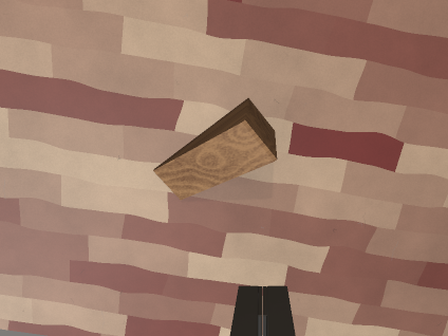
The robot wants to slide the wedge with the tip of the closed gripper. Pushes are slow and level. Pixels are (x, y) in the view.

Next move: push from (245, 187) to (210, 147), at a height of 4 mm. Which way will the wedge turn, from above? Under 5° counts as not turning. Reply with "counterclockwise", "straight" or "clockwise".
clockwise
